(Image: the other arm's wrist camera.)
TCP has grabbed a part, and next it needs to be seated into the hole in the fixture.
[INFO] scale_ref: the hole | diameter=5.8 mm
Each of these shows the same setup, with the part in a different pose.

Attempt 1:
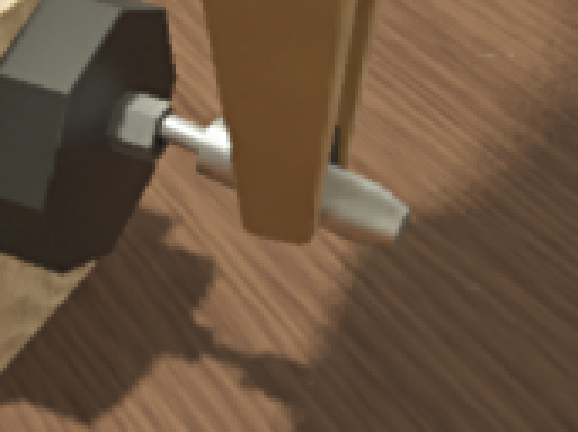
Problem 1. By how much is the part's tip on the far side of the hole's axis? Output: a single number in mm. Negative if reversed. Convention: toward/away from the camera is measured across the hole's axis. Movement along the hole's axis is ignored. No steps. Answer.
-1.2

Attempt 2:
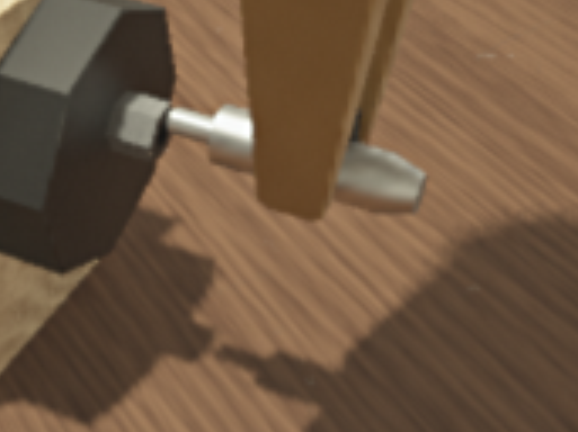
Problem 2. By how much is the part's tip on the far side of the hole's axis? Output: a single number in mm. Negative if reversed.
-2.6
